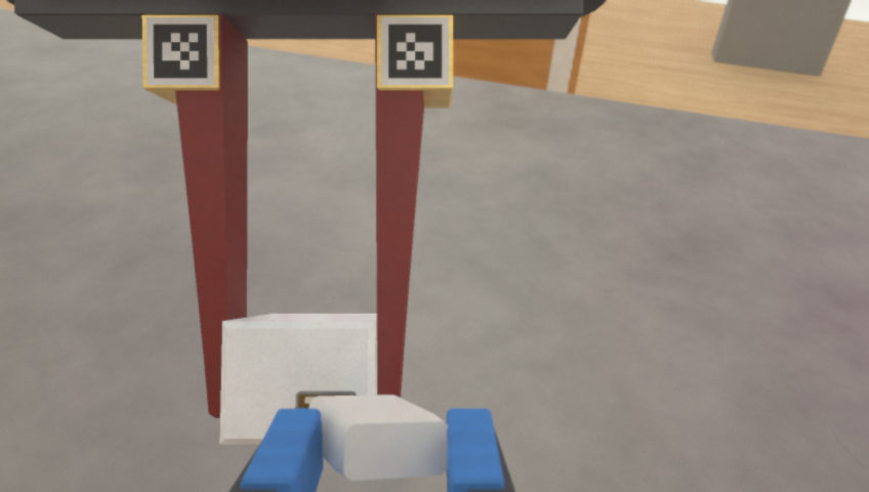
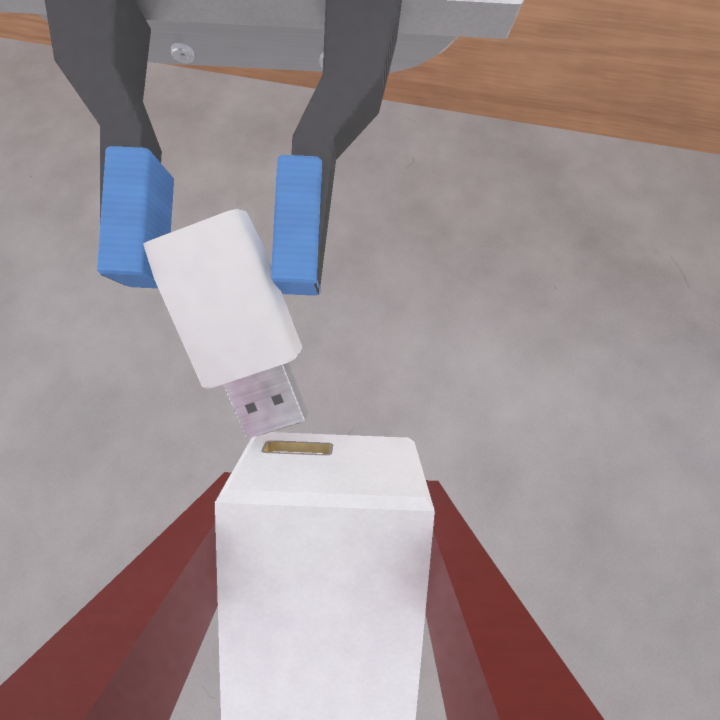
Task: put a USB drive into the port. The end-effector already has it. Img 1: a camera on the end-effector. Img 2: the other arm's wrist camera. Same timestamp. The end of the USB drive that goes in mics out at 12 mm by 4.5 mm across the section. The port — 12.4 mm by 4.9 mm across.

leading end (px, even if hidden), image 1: (340, 408)
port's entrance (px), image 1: (326, 405)
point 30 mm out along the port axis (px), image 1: (297, 435)
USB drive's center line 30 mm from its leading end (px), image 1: (381, 438)
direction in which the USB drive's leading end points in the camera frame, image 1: [-0.37, 0.06, 0.93]
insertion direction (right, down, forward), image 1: [0.00, 0.07, 1.00]
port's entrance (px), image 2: (298, 447)
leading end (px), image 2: (278, 426)
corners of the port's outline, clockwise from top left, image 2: (268, 441), (330, 444), (329, 454), (263, 451)
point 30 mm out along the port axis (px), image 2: (300, 292)
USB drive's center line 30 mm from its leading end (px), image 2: (216, 276)
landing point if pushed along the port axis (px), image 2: (278, 447)
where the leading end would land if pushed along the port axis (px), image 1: (343, 404)

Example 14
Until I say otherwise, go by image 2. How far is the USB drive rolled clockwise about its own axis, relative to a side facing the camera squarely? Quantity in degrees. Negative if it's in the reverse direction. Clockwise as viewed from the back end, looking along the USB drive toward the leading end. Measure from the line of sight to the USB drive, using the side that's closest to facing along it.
+20

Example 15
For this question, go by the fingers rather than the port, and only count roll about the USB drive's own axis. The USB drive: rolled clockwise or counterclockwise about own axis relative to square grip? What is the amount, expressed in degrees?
clockwise, 3°

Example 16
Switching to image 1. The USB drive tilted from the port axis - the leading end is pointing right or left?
left
